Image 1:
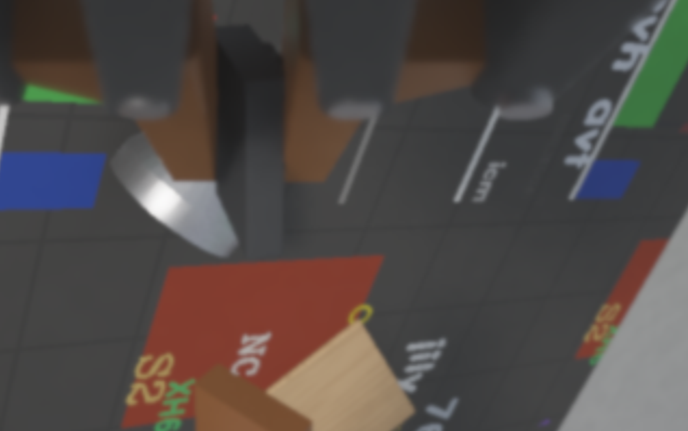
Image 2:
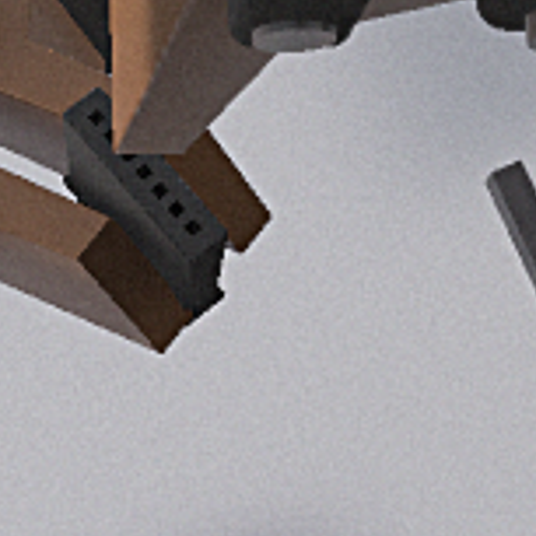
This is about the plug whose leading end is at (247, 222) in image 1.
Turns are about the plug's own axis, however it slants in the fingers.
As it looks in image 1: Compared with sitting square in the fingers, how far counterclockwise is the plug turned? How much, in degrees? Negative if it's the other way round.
13
